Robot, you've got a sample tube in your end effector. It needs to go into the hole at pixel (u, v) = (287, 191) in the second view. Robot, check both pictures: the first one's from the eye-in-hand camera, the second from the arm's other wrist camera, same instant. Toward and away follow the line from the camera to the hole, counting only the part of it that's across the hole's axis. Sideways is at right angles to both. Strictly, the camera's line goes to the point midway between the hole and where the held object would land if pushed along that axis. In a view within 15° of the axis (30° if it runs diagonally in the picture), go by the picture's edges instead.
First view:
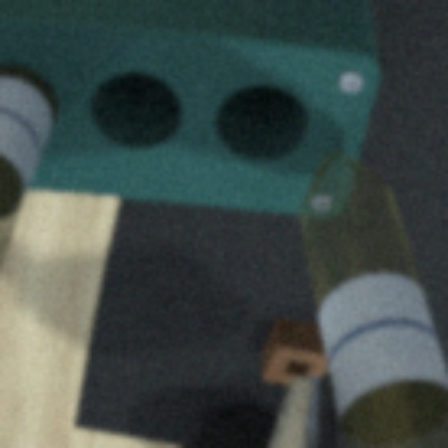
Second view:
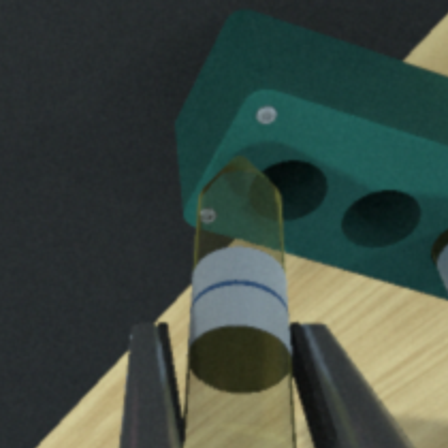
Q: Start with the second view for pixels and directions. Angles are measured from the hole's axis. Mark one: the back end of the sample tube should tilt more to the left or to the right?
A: right

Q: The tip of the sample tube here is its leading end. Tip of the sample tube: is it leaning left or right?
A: Right.

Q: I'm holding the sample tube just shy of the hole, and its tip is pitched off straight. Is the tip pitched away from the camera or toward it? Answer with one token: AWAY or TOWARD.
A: AWAY

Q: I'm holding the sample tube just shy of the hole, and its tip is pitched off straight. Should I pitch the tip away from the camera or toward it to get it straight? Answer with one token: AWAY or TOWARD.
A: TOWARD

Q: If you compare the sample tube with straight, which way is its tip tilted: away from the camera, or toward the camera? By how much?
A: Away from the camera, 3.2 degrees

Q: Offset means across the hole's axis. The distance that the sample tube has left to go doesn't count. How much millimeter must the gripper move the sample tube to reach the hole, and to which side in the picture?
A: 9 mm to the right

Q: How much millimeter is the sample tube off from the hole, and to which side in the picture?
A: 9 mm to the left

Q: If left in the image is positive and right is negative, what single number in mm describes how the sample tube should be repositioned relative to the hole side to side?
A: -9 mm

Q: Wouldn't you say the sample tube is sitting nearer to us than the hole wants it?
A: Yes

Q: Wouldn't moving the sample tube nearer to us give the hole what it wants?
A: No
